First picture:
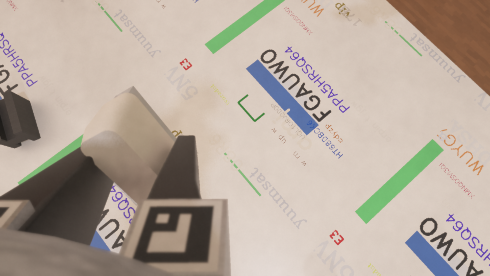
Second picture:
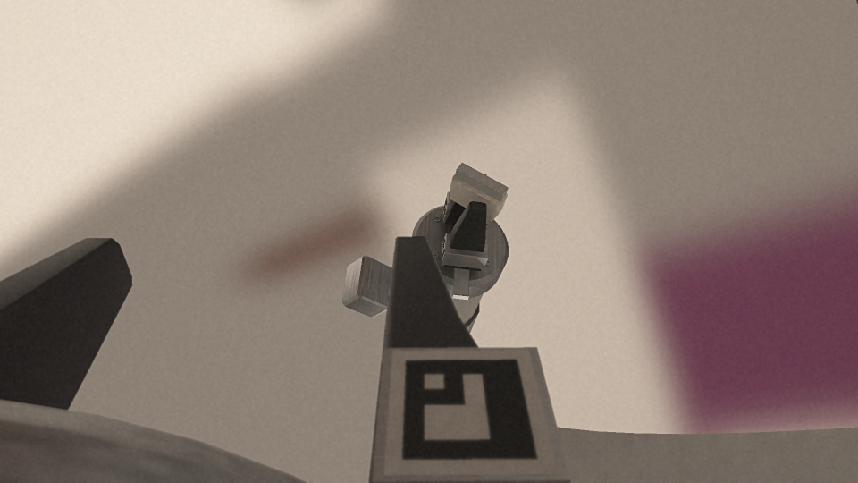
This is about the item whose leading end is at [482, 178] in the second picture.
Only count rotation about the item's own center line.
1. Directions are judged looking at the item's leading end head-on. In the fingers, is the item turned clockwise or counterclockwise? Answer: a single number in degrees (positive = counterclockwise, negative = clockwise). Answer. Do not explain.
-29
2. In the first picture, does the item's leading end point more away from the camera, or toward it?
away
